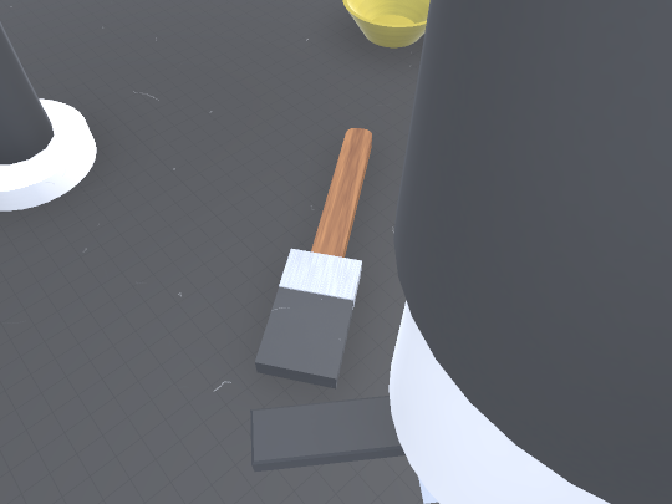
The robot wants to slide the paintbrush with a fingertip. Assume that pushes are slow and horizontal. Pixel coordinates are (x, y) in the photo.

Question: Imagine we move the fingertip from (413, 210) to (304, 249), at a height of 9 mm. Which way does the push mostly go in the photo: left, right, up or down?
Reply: left

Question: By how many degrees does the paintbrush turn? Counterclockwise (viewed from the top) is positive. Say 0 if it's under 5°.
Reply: 19
